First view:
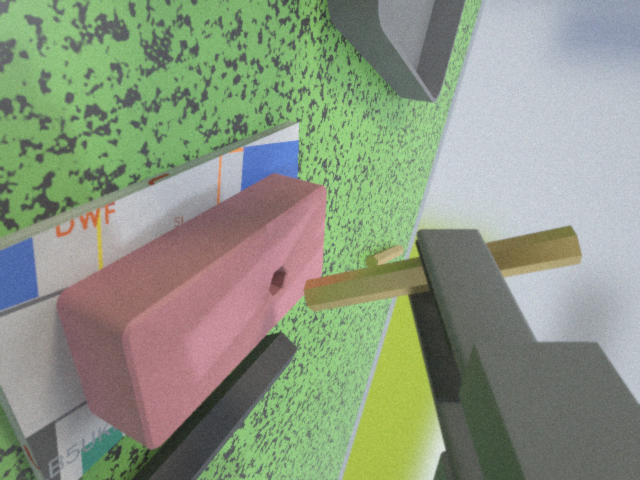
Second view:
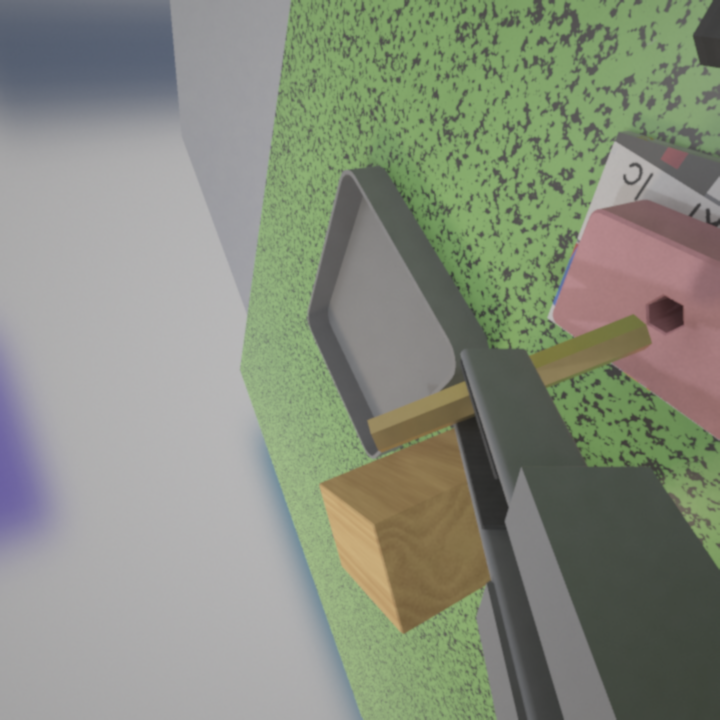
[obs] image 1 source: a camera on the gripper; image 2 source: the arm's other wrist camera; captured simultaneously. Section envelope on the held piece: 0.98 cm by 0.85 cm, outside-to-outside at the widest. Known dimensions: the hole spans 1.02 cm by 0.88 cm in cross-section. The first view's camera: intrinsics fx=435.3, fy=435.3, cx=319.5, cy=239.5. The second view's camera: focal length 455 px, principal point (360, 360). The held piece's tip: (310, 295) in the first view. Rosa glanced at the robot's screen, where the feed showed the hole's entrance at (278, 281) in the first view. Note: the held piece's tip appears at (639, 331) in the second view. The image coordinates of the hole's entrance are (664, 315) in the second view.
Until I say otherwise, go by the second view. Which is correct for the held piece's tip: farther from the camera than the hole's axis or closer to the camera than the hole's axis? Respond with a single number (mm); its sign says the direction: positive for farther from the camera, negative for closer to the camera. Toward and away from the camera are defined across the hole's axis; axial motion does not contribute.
-0.7

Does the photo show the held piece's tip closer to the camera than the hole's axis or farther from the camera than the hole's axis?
Closer

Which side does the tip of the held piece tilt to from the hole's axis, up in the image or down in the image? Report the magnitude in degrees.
Up, 1°

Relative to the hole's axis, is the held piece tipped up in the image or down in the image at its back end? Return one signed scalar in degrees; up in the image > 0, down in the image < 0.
-1

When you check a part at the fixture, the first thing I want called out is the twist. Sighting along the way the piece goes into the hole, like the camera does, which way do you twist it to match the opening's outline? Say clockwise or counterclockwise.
clockwise

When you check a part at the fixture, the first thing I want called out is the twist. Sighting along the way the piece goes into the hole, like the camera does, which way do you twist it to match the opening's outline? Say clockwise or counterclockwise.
clockwise
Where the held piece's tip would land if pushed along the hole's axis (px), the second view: (669, 320)

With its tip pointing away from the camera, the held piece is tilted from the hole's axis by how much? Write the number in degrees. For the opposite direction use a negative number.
-29

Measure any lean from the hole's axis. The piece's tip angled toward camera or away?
toward
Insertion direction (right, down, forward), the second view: [0.88, -0.27, 0.38]
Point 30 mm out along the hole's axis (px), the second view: (585, 344)
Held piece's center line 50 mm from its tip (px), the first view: (483, 262)
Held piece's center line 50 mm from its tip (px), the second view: (452, 405)
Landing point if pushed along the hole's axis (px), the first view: (275, 283)
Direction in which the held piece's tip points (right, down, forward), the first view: [-0.92, 0.22, 0.33]
